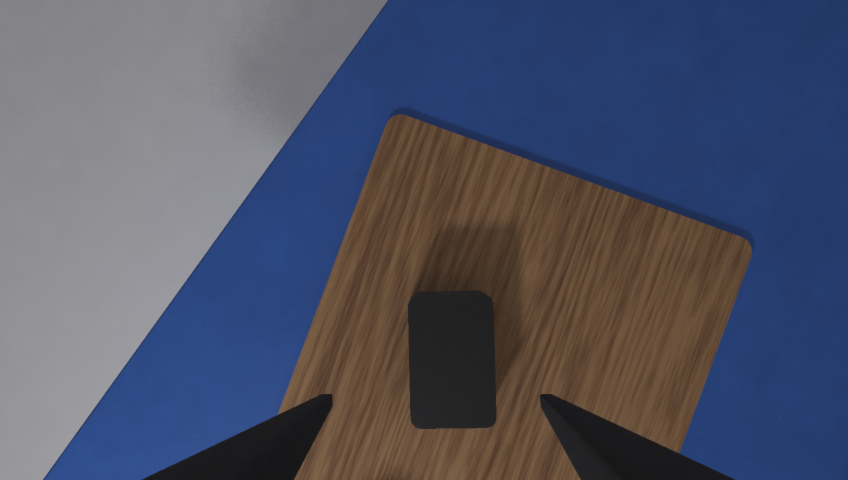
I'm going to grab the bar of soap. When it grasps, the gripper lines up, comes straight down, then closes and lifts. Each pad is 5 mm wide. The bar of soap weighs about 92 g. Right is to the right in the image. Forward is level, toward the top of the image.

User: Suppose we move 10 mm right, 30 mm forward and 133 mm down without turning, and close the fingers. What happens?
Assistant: The fingers miss it, and close on air.

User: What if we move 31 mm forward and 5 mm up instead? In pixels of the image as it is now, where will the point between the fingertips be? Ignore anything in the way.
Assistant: (435, 313)

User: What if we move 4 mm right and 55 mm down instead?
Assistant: (443, 357)

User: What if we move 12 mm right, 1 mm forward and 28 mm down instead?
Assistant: (463, 373)

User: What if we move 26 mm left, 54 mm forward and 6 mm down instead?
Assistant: (364, 245)
